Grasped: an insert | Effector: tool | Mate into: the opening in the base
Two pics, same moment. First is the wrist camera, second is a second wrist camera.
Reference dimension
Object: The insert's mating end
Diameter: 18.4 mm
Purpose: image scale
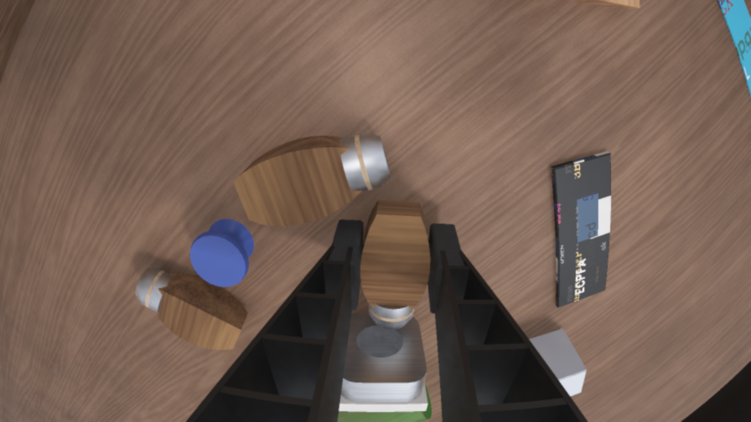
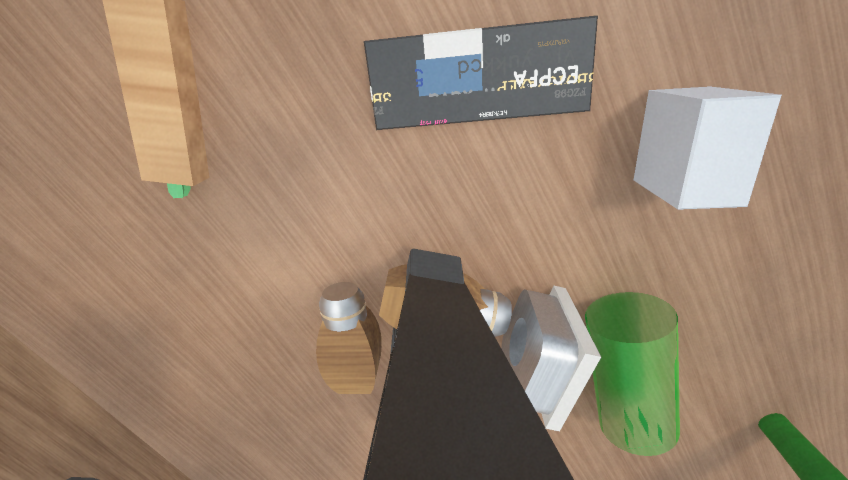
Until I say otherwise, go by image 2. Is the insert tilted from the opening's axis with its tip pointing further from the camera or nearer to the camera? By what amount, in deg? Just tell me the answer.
further, 1.0°

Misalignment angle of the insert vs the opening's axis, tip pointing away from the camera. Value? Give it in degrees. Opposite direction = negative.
+1.0

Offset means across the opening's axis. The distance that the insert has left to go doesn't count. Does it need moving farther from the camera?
No.

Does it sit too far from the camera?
Yes.

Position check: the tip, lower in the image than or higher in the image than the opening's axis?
higher

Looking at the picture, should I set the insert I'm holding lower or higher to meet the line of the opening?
lower
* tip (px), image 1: (390, 317)
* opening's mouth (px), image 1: (379, 340)
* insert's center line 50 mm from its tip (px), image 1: (398, 208)
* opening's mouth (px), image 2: (517, 341)
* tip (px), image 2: (505, 316)
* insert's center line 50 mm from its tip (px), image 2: (384, 292)
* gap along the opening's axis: 5 mm
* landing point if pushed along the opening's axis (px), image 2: (517, 319)
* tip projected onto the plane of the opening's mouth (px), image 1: (389, 326)

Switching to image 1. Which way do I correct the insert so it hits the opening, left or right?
left

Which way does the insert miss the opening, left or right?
right
